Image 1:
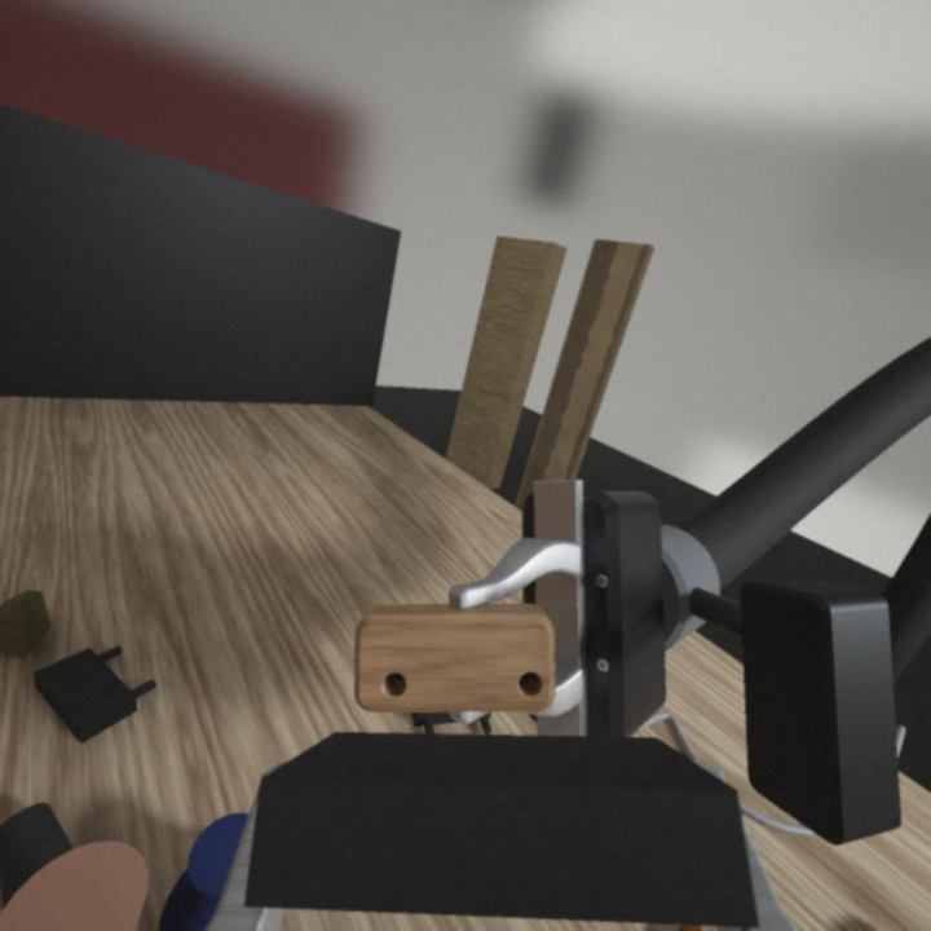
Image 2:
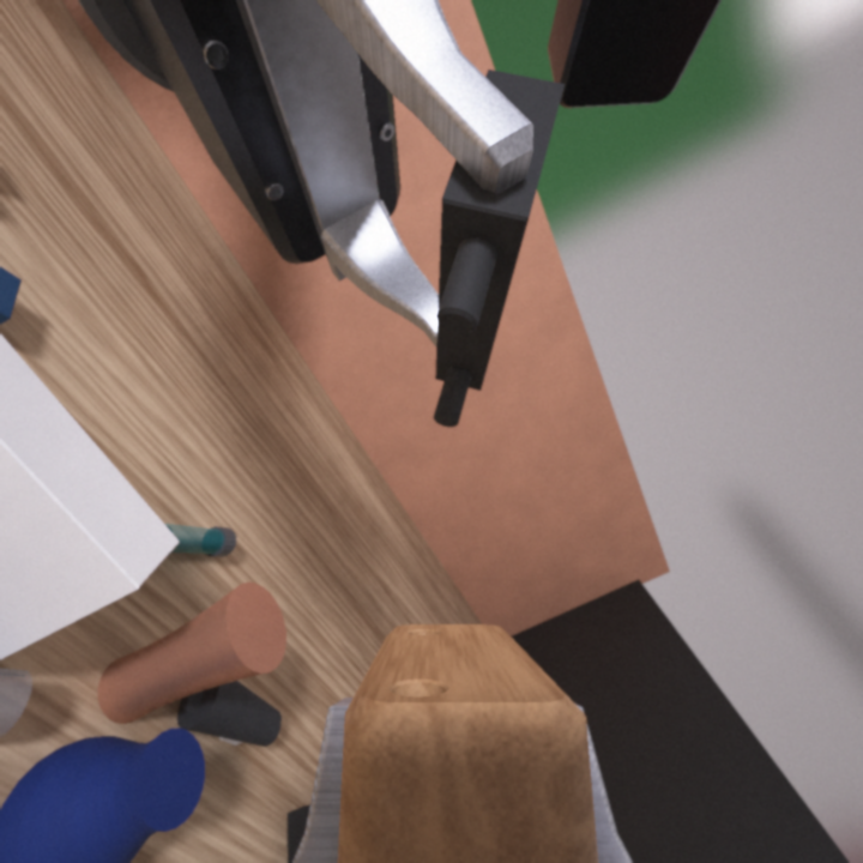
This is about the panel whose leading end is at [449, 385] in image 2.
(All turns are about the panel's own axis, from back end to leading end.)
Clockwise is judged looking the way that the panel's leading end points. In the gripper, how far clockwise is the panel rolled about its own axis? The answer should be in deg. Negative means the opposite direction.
0
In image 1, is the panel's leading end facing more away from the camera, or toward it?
Away
